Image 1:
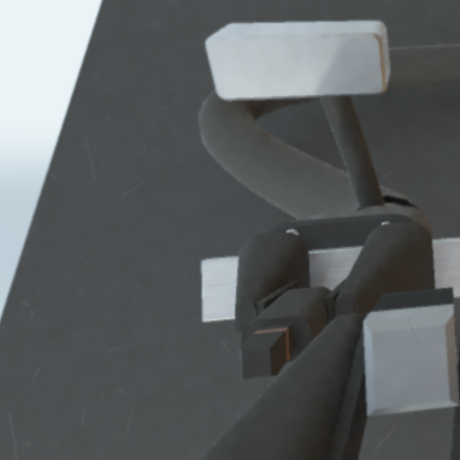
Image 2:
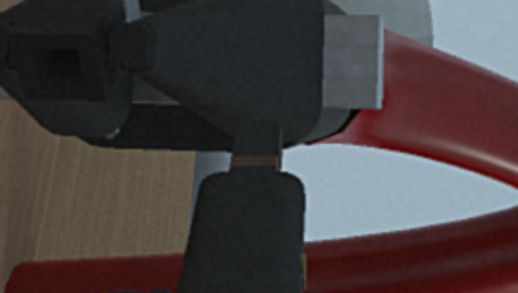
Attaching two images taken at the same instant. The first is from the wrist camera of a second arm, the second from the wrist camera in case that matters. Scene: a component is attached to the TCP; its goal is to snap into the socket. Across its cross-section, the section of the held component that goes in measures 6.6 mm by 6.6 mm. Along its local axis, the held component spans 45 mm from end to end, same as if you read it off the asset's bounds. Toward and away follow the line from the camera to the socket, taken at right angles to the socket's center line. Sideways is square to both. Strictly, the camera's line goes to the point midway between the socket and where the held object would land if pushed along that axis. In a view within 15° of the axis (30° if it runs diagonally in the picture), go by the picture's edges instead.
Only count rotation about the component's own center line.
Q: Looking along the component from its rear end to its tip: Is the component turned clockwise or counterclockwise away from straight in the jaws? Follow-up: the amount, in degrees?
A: 0 deg
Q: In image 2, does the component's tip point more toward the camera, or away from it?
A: Away
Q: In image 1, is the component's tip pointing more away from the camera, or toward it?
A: Toward
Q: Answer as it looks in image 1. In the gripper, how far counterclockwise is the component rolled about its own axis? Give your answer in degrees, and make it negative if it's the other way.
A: 0
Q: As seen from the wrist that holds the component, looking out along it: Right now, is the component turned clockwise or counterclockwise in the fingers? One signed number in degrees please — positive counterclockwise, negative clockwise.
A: 0
